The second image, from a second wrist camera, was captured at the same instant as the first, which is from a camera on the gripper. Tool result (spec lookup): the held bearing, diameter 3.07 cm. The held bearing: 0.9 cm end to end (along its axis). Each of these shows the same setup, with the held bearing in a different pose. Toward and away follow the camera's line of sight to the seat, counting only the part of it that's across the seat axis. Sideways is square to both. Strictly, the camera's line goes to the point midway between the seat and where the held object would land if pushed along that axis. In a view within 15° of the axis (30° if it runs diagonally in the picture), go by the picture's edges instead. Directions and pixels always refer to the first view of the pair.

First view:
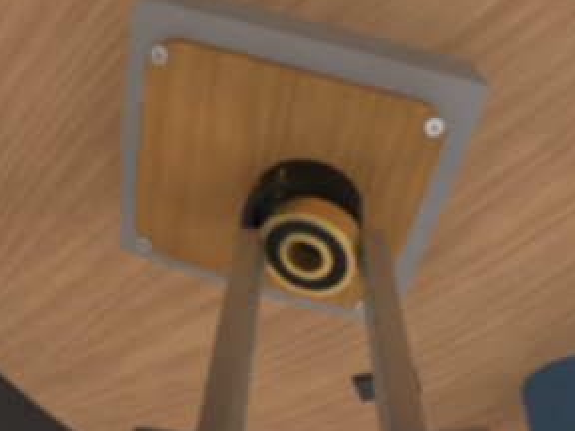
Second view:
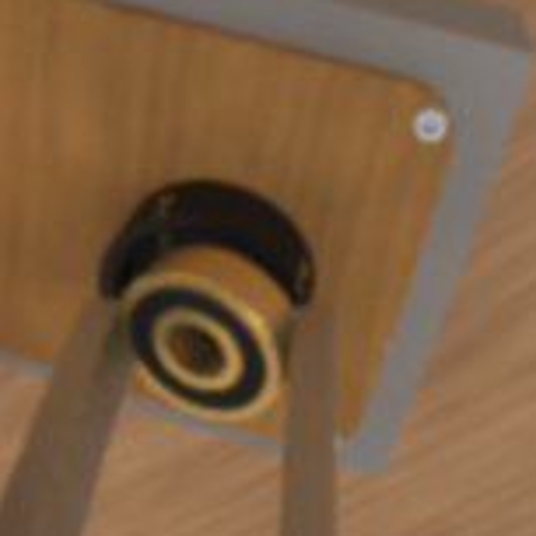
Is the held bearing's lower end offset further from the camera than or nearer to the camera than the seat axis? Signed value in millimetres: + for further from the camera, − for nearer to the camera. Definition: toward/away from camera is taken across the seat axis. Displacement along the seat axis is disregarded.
-2.5
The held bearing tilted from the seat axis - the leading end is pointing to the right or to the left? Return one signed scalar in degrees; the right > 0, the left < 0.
+11.4
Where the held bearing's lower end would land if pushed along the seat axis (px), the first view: (317, 229)

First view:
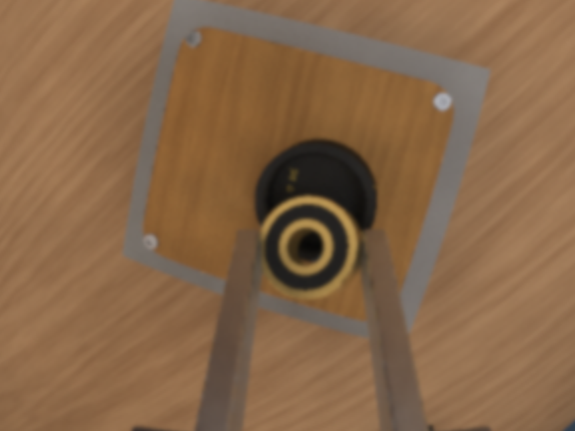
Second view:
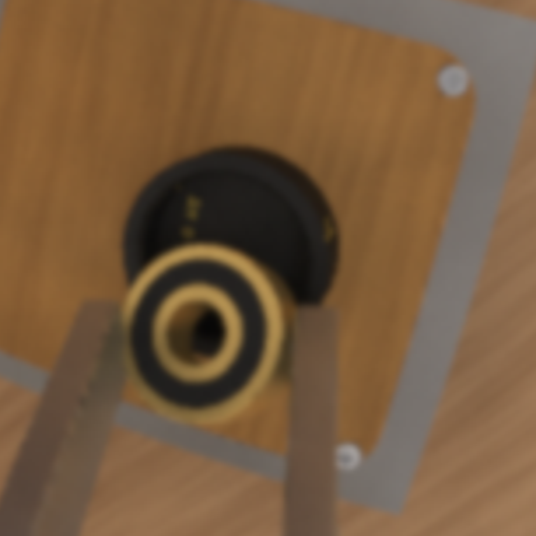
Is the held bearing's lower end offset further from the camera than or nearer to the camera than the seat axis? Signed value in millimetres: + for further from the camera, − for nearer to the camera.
+11.0
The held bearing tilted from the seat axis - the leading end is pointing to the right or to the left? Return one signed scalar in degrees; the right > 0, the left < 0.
+19.4
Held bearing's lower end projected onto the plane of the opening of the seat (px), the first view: (318, 242)

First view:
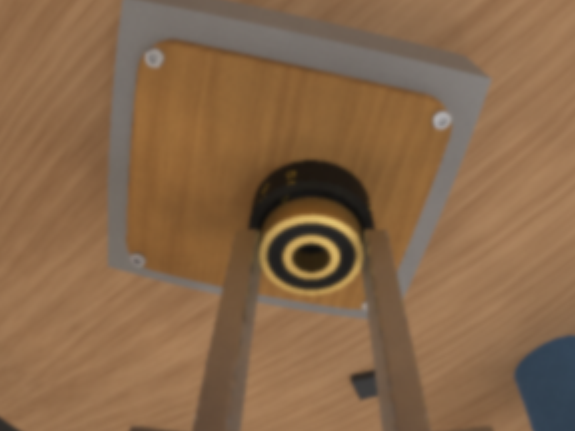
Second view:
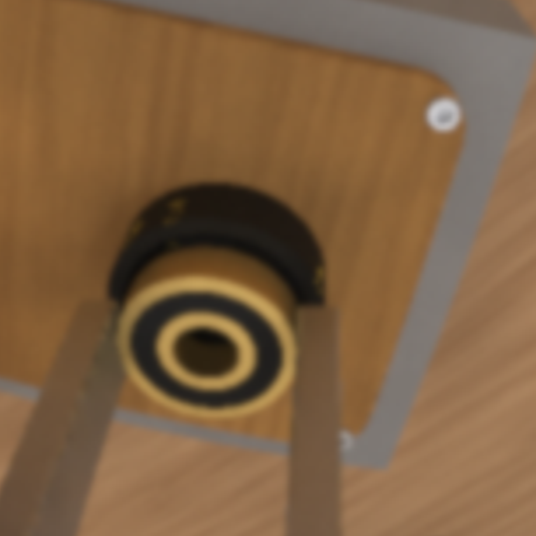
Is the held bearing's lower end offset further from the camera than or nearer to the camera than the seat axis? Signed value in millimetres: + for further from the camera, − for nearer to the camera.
0.0
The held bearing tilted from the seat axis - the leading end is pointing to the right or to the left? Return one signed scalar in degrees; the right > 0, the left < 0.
0.0
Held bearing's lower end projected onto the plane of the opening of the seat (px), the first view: (311, 235)

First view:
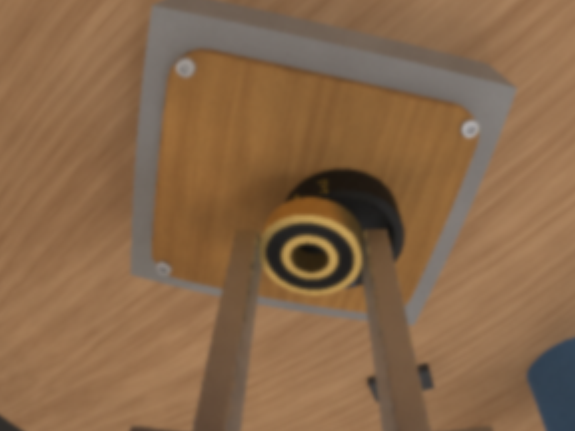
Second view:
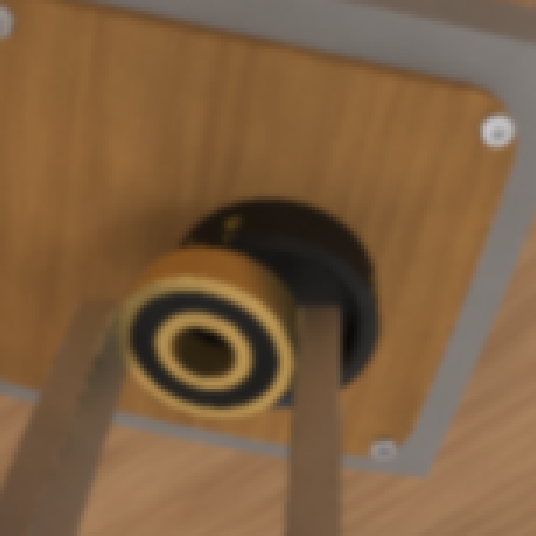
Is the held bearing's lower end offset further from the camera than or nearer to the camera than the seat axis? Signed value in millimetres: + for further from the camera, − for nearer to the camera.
-3.6
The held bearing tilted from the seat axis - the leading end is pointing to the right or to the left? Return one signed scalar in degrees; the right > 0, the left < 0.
+6.7
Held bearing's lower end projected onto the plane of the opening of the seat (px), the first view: (313, 235)
